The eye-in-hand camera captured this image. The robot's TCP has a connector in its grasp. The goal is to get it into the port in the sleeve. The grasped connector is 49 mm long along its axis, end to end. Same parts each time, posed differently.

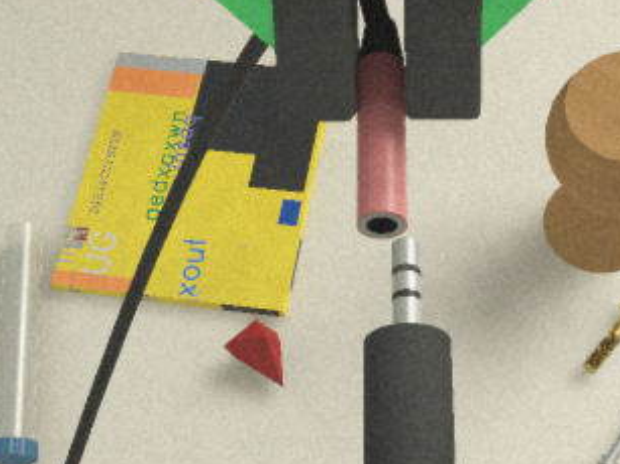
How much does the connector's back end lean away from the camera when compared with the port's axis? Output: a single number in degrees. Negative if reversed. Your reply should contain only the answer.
0.0
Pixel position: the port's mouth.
(381, 225)

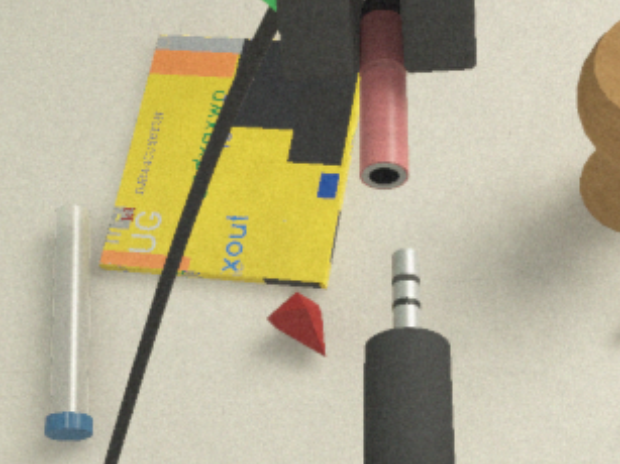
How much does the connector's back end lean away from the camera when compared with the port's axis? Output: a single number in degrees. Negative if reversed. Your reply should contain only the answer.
-5.2
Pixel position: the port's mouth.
(384, 175)

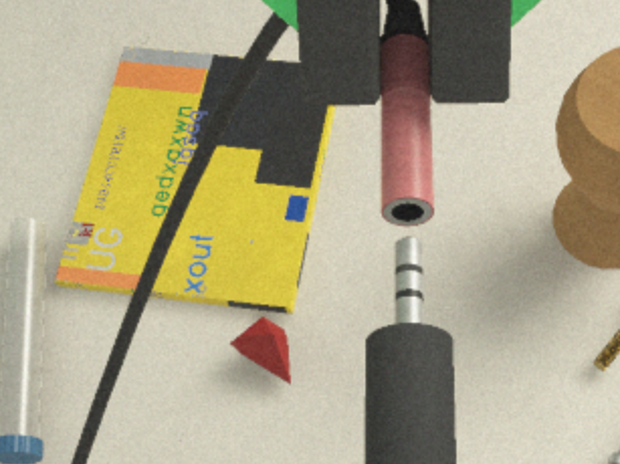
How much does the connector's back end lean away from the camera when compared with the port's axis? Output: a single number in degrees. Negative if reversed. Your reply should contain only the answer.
0.0
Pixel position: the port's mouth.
(407, 212)

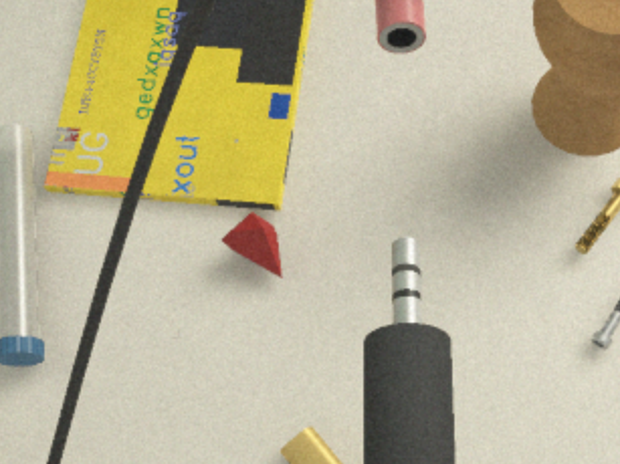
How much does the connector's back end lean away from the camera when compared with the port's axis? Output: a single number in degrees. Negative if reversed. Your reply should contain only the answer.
-4.2
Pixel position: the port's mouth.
(401, 37)
